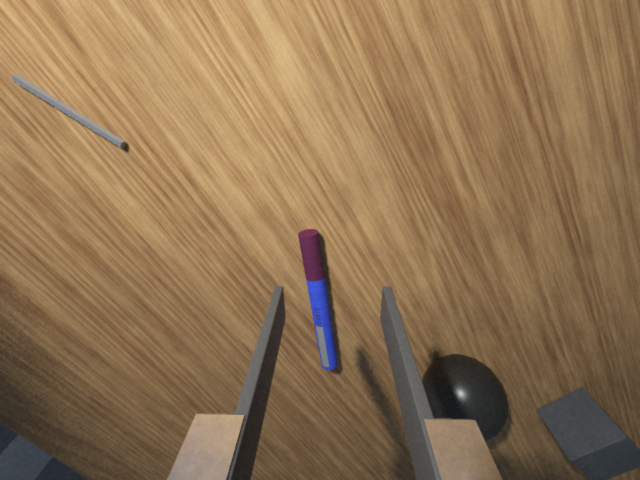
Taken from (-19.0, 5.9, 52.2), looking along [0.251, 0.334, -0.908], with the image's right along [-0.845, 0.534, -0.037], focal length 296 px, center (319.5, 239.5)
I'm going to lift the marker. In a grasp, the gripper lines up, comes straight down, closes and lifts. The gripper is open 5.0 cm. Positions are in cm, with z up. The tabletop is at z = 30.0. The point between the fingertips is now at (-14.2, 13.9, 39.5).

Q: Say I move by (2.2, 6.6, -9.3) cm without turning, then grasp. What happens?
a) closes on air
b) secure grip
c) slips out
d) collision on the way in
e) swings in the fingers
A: d

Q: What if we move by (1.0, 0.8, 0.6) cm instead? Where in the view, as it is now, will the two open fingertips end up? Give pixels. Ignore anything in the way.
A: (276, 327) and (372, 328)

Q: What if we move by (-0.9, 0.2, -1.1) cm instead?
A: (303, 285) and (394, 285)

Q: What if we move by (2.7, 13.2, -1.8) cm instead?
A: (359, 425) and (427, 427)

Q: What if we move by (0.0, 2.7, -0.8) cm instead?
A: (313, 325) and (400, 326)

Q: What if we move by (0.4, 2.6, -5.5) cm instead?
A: (312, 283) and (381, 284)

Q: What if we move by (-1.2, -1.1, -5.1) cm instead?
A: (301, 234) and (378, 234)

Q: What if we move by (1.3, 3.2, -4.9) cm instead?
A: (306, 299) and (375, 300)
